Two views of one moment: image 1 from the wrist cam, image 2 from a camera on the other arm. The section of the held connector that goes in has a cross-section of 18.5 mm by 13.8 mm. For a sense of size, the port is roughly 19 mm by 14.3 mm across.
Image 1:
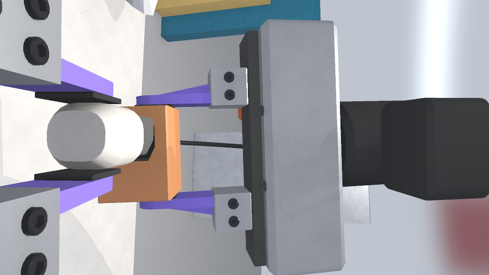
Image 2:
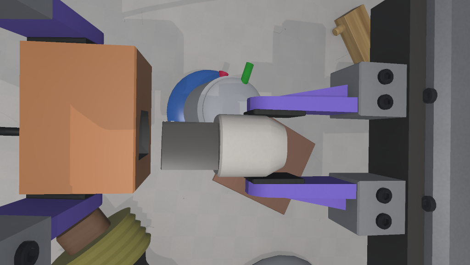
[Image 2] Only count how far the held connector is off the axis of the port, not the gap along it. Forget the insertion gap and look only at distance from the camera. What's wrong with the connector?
Too close to the camera.
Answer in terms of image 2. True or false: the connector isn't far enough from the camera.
True
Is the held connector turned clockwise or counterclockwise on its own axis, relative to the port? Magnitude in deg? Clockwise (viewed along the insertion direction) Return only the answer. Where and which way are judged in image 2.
2 degrees clockwise
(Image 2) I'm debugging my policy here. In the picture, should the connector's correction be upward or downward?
Upward
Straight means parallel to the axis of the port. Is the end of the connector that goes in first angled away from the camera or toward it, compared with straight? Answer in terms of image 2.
toward
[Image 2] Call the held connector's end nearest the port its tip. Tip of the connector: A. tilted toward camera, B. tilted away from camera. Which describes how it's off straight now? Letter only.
A
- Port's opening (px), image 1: (131, 143)
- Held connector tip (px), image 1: (130, 136)
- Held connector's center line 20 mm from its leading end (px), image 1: (106, 136)
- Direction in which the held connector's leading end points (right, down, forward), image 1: [0.04, 0.01, 1.00]
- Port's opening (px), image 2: (144, 133)
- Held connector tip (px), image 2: (162, 144)
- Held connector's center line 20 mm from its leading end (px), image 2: (226, 145)
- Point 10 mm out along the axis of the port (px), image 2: (177, 134)
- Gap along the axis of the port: 6 mm
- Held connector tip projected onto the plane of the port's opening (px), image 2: (143, 143)
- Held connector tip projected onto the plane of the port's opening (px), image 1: (134, 136)
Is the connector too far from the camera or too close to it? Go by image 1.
Too close to the camera, by 2 mm.
